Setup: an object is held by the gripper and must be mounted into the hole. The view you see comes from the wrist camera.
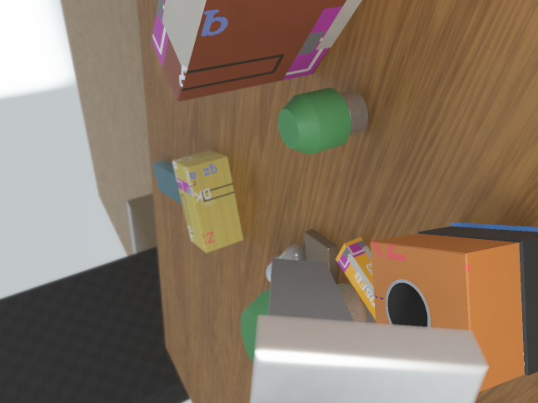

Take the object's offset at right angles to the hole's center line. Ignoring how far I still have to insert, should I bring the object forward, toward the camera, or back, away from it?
I should bring it forward.

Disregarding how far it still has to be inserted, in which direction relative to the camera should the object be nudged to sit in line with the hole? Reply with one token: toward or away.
toward

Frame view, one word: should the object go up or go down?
down
